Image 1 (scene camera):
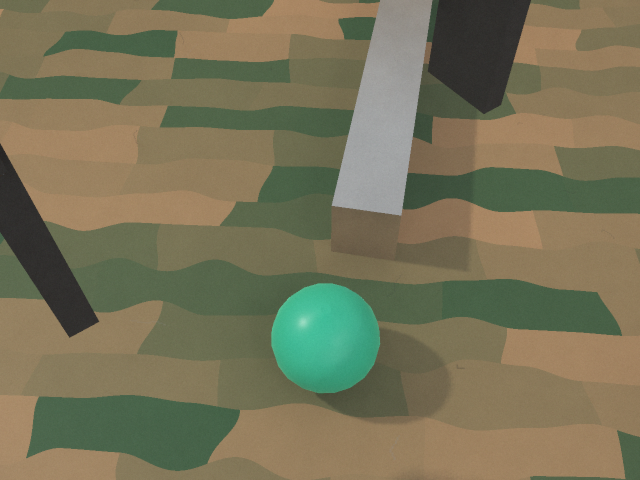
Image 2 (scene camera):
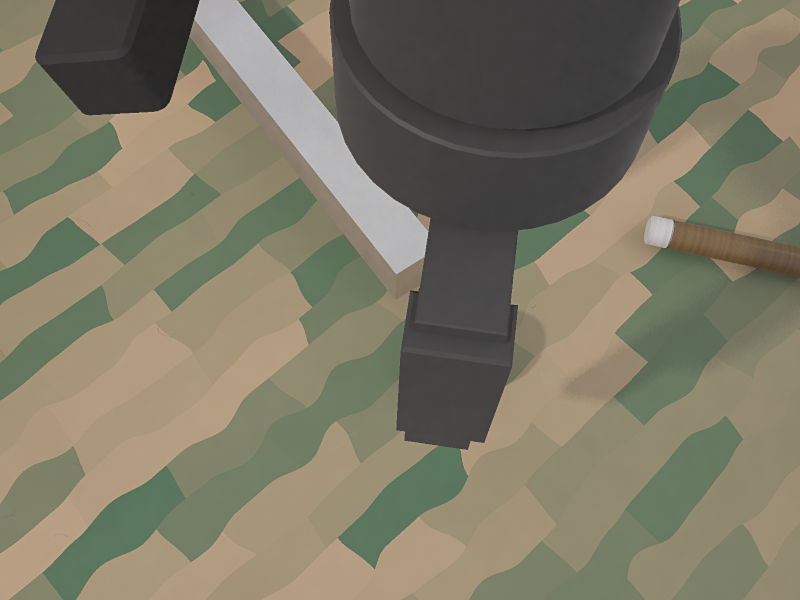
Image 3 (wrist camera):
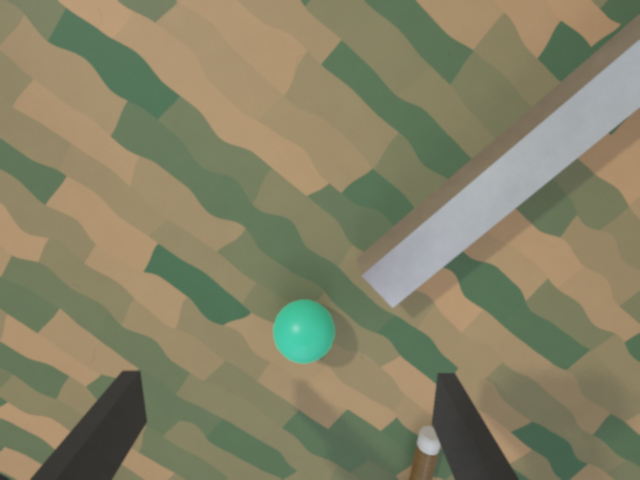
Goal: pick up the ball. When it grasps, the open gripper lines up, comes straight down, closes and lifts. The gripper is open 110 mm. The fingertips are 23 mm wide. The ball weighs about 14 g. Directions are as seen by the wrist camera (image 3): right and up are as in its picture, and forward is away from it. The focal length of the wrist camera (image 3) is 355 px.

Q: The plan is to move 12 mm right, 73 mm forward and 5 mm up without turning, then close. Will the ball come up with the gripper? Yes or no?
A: Yes

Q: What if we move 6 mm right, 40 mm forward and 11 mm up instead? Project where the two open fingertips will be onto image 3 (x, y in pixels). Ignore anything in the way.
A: (197, 336) and (420, 338)

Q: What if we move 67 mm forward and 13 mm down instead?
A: (203, 366) and (395, 367)

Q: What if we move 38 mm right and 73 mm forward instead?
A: (271, 340) and (458, 342)

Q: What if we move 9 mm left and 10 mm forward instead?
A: (136, 383) and (404, 385)

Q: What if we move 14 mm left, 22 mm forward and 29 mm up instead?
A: (137, 306) and (385, 308)
